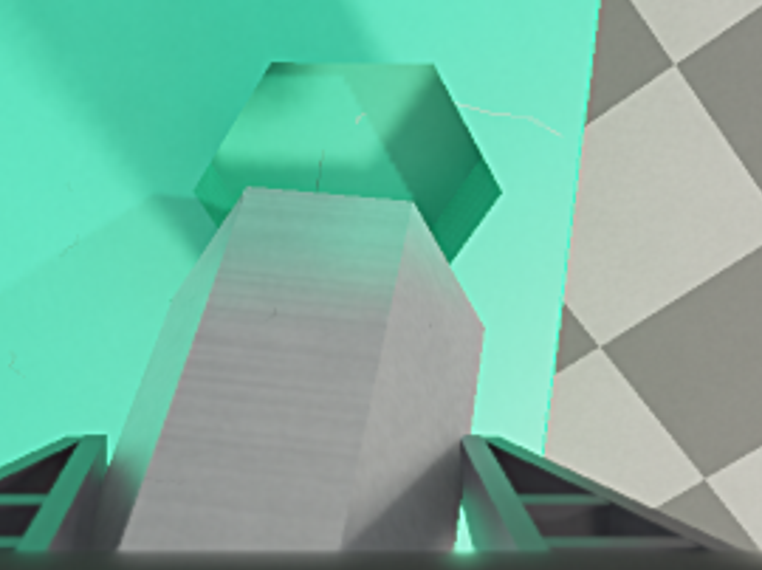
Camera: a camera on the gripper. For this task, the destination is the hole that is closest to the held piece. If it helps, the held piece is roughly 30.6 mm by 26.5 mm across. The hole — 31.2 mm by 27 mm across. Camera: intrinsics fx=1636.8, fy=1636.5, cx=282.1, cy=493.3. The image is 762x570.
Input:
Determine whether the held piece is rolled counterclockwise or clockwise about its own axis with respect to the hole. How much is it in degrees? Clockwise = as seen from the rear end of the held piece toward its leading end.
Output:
0 degrees
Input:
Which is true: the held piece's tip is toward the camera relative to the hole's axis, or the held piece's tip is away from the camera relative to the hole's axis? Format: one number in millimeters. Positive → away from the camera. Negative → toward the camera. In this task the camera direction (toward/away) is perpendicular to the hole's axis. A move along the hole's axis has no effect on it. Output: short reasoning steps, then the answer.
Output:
Leading end at (327, 312), hole at (347, 191)
Gap along the axis ≈ 12.6 mm
Pushed straight in, it lands at (324, 250)
Its miss has a component of 56.8 px away from the camera
Scale that way ≈ 8.86 px/mm
Offset = 56.8 / 8.86 = 6.4 mm
So: 6.4
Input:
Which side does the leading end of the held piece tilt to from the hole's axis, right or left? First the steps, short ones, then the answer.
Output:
Leading end at (327, 312)
30 mm back along its center line: (273, 520)
If it were straight, that would be at (335, 496)
The difference has a component of 64.5 px left
At about 12.07 px/mm, that's 64.5 / 12.07 = 5.3 mm
Its rear end leans asin(5.3 / 30) = 10° that way, so its leading end points right
So: right
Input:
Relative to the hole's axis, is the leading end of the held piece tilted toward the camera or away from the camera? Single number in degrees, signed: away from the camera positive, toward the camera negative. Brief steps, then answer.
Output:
If it were straight, the held piece would be seen about 30° from end-on
It's seen about 36° from end-on
Its rear end leans 36 - 30 = 6° away from the camera, so its leading end points toward the camera
So: -6
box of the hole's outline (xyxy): [202, 62, 494, 309]
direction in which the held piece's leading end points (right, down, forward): [0.17, -0.66, 0.73]
